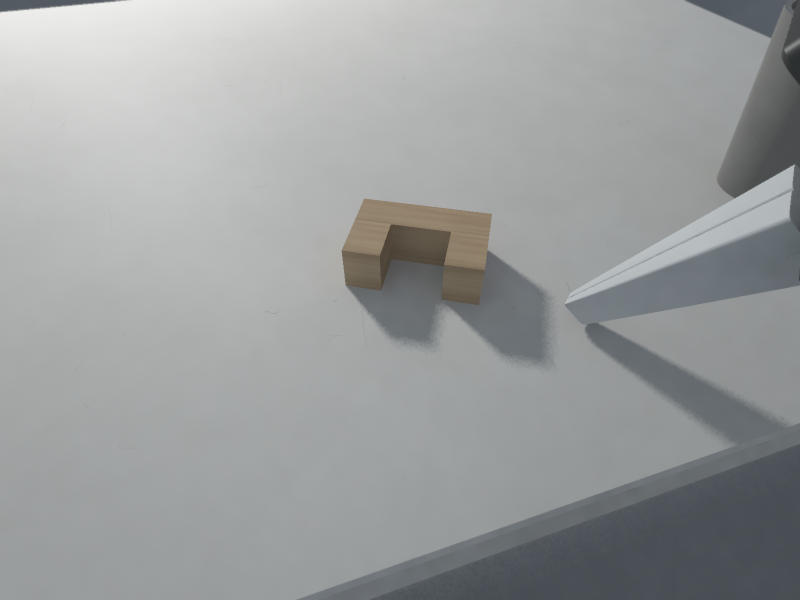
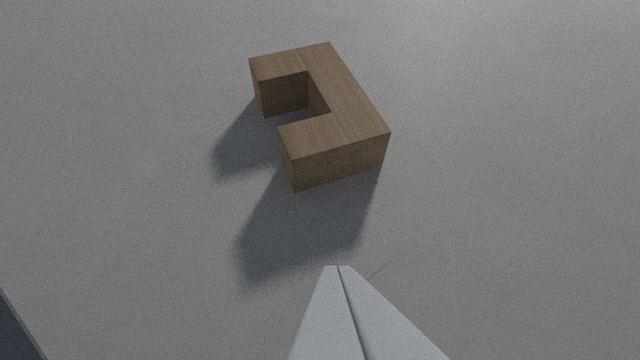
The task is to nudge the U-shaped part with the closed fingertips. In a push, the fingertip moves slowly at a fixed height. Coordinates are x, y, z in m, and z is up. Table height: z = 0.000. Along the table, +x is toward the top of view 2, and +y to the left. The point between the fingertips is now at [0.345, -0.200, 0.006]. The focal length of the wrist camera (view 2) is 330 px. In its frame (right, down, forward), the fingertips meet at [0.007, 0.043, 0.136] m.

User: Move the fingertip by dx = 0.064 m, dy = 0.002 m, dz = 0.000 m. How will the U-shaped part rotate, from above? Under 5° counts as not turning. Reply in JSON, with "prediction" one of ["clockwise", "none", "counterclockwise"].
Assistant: {"prediction": "none"}
